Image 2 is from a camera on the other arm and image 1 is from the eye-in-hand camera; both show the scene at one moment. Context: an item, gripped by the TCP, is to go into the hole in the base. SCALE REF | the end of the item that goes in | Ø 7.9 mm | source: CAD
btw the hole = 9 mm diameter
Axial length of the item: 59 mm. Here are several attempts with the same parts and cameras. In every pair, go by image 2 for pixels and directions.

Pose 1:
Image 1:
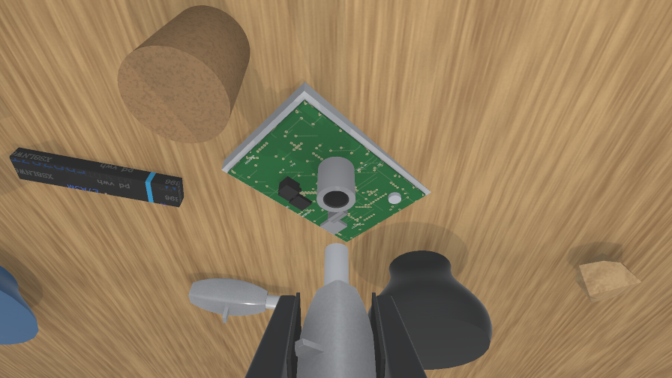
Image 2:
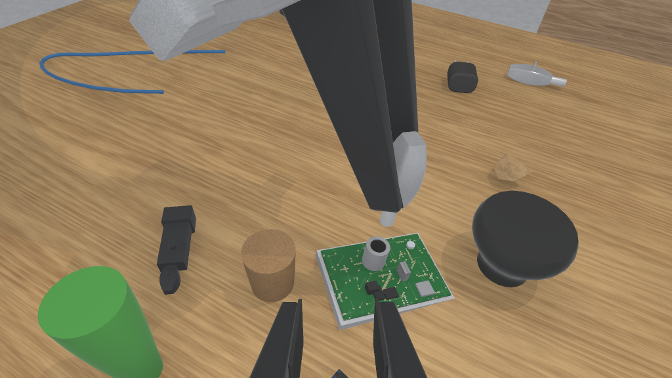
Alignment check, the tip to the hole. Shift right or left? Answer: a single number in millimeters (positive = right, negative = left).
-0.1
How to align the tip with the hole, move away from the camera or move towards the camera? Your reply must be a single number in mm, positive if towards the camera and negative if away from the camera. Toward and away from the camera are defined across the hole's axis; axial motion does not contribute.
0.2
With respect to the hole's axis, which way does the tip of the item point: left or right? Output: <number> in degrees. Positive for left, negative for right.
0

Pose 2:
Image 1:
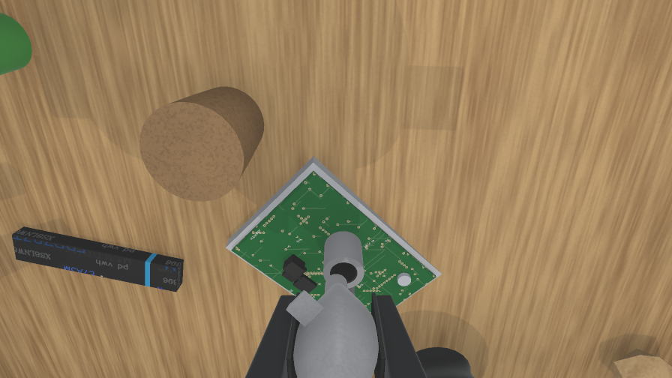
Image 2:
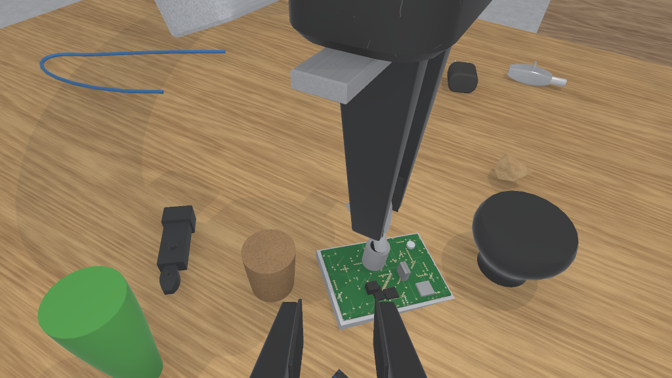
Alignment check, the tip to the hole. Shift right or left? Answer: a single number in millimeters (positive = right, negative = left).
-2.1
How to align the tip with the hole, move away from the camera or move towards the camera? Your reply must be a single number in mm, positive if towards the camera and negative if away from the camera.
-3.1
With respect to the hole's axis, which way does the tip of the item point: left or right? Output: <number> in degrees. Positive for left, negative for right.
-20
